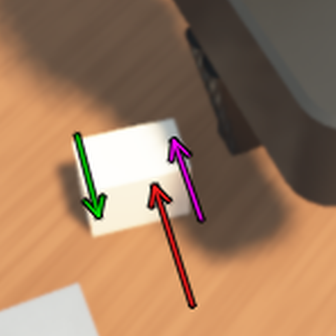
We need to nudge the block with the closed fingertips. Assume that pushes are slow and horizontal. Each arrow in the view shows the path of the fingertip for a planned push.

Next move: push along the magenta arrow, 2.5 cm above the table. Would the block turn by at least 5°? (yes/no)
yes
